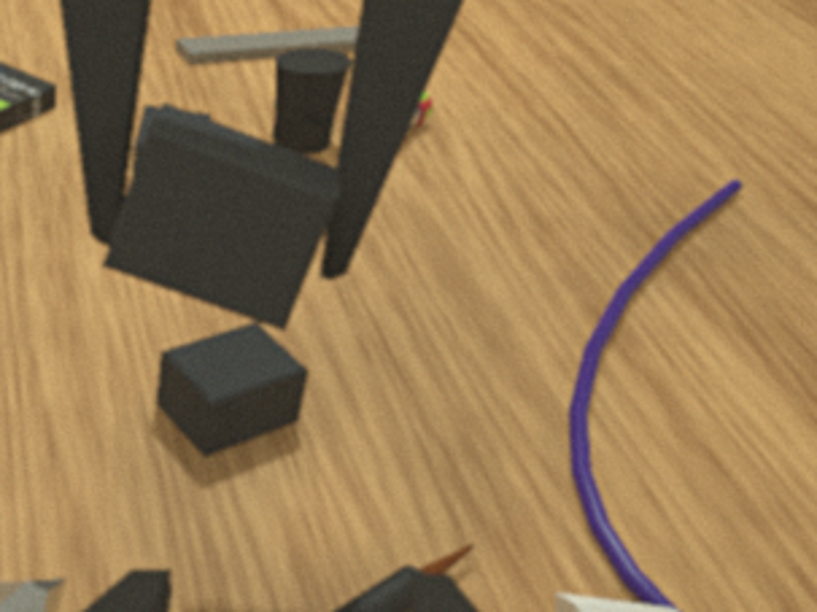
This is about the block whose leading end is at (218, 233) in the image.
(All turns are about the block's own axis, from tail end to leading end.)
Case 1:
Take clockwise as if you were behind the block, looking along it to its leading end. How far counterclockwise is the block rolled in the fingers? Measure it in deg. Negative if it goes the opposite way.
12
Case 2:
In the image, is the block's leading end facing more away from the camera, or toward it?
toward
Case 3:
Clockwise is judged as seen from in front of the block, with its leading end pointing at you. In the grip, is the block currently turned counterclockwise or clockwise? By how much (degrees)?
clockwise, 12°
